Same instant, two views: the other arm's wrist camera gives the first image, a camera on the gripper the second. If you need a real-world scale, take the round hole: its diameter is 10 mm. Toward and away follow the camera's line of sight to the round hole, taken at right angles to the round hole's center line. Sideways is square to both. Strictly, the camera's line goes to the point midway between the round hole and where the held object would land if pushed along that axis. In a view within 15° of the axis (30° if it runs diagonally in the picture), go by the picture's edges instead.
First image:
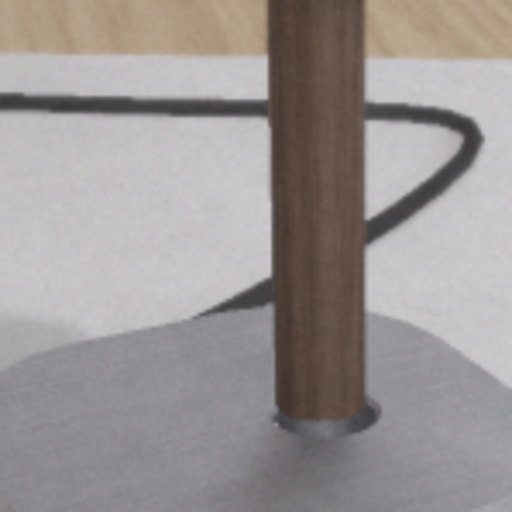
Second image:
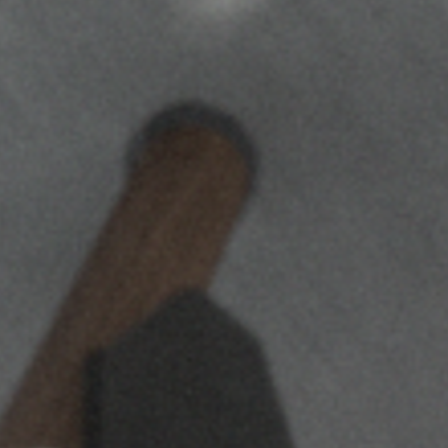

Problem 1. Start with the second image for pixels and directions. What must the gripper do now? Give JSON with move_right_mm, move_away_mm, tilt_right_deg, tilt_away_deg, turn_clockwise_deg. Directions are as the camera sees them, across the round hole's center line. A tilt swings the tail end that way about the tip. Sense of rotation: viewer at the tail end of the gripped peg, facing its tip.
{"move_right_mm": -0.3, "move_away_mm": -0.4, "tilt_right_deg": 0, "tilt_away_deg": 0, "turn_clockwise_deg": 0}
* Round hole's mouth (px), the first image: (325, 411)
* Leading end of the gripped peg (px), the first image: (320, 401)
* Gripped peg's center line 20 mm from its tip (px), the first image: (318, 208)
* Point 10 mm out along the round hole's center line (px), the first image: (324, 318)
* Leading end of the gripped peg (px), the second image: (191, 179)
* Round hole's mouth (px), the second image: (193, 168)
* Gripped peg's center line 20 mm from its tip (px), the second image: (144, 281)
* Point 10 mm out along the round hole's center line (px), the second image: (171, 216)
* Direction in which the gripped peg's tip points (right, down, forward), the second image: [0.13, -0.26, 0.96]
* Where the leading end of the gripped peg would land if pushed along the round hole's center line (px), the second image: (194, 174)
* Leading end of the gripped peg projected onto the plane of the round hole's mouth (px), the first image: (320, 411)
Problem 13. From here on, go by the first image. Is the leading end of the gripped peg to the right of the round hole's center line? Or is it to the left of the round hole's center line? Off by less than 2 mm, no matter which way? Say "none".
none
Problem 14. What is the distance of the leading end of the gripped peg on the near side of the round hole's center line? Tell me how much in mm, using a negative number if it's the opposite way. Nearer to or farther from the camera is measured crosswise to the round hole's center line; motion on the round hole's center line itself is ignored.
0
